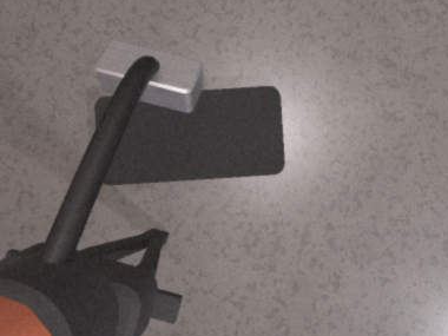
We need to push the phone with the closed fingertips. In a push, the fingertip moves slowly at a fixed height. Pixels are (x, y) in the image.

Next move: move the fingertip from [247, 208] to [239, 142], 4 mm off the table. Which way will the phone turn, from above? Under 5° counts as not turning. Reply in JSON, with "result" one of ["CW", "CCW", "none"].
{"result": "CCW"}

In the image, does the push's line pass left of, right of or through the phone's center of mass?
Right of it

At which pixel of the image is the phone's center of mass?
[190, 135]

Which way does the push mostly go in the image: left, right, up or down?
up
